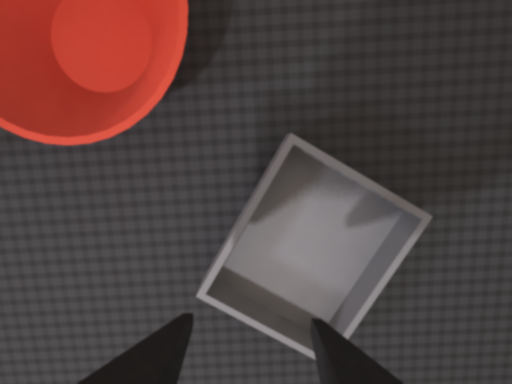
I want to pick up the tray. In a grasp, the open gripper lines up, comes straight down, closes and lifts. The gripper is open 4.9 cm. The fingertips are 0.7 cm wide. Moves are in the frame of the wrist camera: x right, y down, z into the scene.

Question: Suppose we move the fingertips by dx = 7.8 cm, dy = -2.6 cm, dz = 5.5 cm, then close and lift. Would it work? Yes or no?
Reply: Yes
